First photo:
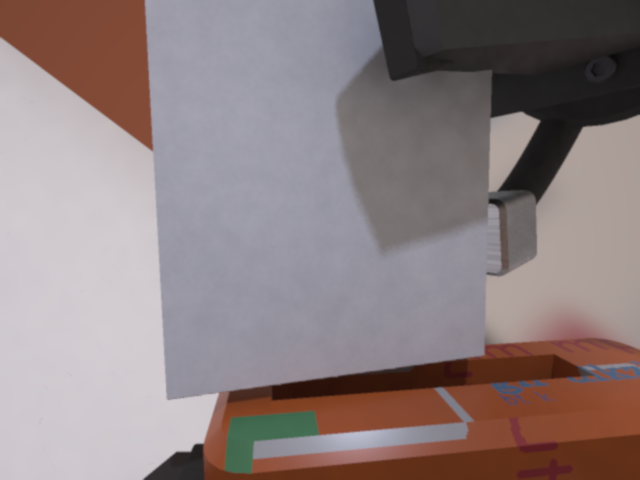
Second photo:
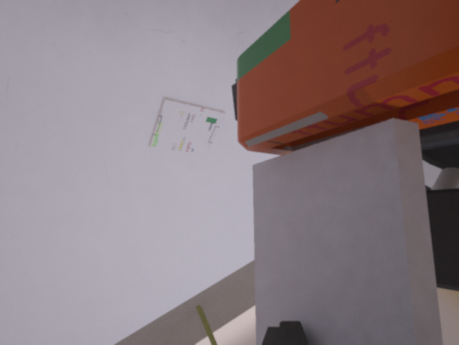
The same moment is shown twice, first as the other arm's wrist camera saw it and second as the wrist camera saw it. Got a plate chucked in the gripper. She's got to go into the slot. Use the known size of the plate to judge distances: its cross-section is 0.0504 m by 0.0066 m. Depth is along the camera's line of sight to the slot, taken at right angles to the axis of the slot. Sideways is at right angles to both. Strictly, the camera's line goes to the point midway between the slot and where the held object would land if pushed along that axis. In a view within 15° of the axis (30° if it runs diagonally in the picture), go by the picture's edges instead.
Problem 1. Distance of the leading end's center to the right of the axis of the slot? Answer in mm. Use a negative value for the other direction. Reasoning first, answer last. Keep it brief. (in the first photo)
Leading end at [337, 366], slot at [430, 374]
Gap along the axis ≈ 2.3 mm
Pushed straight in, it lands at [337, 380]
Its miss has a component of 92.8 px left
Scale that way ≈ 6.19 px/mm
Offset = 92.8 / 6.19 = 15.0 mm
=> -15.0
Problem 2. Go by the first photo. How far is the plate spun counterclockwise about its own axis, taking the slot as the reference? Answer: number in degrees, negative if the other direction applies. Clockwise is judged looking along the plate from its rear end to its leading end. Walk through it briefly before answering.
Across its leading end, its midline runs from [170, 389] to [471, 349]
Matched to the slot, that would run from [175, 378] to [483, 357]
So it's rolled about 8° counterclockwise
=> 8
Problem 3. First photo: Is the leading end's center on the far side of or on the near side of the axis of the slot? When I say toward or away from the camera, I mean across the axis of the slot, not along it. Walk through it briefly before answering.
The first photo: leading end at [337, 366], slot at [430, 374]
The second photo: leading end at [308, 150], slot at [365, 125]
Let g be the gap along the axis, d the offset away from the first photo's camera, and s the offset to the right in the first photo
s ≈ -15.0 mm
In the first photo it looks -0.5 mm out along the axis: 0.91 g + 0.42 d + 0.05 s = -0.5
In the second photo it looks 4.3 mm out along the axis: 0.96 g - 0.27 d - 0.06 s = 4.3
Solving: g = 2.3 mm, d = -4.4 mm
=> near side
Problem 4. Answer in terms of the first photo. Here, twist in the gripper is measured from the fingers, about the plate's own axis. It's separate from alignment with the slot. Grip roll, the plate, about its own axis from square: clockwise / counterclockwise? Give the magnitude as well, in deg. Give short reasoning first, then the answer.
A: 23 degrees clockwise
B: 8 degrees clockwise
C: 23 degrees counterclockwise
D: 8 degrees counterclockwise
Across its leading end, its midline runs from [170, 389] to [471, 349]
Square in the fingers, that would run from [176, 426] to [430, 332]
So it's rolled about 23° clockwise
=> A
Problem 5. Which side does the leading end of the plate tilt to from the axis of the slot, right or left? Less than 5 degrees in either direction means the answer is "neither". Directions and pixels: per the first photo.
neither
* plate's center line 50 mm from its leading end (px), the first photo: [334, 43]
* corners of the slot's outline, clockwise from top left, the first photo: [271, 373], [554, 354], [595, 375], [270, 400]
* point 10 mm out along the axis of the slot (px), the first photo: [430, 315]
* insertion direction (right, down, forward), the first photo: [0.01, 1.00, 0.09]
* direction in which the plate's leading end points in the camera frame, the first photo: [0.01, 1.00, 0.09]
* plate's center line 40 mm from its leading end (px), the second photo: [317, 312]
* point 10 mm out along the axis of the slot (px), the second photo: [369, 171]
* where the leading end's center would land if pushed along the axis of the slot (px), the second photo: [308, 141]
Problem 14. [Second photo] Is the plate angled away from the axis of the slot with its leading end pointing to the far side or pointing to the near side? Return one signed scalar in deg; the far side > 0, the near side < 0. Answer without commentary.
0
